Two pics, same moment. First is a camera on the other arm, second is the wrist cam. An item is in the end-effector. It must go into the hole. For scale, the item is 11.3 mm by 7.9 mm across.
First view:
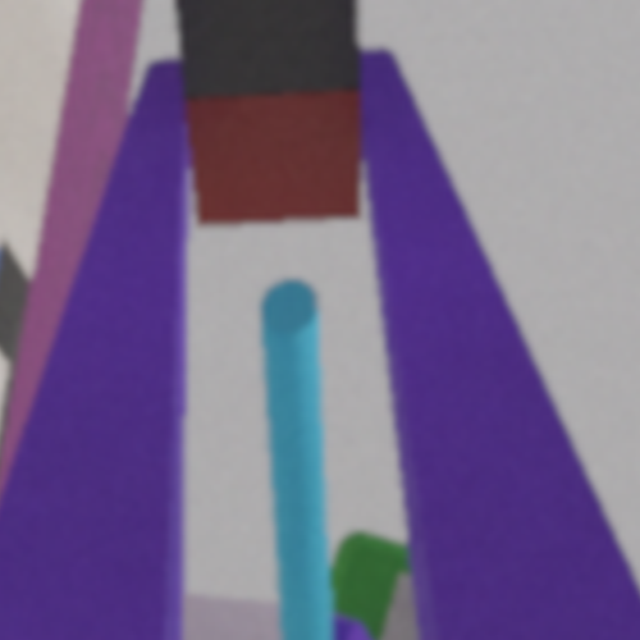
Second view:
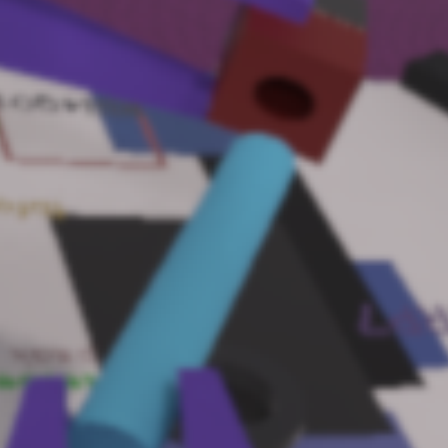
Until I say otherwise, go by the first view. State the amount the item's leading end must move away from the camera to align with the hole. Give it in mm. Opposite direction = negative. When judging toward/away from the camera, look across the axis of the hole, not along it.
2
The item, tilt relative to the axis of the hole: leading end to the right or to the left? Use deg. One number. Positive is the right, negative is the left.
0
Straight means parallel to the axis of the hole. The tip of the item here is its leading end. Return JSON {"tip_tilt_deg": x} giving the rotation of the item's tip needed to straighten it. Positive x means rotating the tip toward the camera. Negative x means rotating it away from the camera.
{"tip_tilt_deg": 9}
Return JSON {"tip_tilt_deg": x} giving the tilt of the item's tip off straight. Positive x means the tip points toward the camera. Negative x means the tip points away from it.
{"tip_tilt_deg": -9}
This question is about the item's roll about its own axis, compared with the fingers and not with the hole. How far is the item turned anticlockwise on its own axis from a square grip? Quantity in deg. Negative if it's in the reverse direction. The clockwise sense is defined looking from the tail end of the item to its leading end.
-13
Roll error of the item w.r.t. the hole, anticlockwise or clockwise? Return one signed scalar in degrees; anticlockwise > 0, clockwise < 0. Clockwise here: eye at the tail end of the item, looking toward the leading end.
10
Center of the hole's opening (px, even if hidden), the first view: [275, 155]
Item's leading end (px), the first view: [289, 305]
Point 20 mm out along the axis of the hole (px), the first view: [280, 263]
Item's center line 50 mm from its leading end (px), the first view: [302, 563]
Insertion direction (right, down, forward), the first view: [-0.04, -0.80, -0.60]
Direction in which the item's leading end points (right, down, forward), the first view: [-0.05, -0.89, -0.46]
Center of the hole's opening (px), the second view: [284, 99]
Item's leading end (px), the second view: [263, 157]
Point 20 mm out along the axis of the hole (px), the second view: [277, 150]
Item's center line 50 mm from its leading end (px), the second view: [185, 305]
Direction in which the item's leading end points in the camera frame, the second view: [0.29, -0.47, 0.84]
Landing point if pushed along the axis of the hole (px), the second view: [273, 90]
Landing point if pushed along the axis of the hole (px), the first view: [282, 169]
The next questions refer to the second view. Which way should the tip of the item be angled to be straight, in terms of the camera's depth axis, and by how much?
Toward the camera, 3°
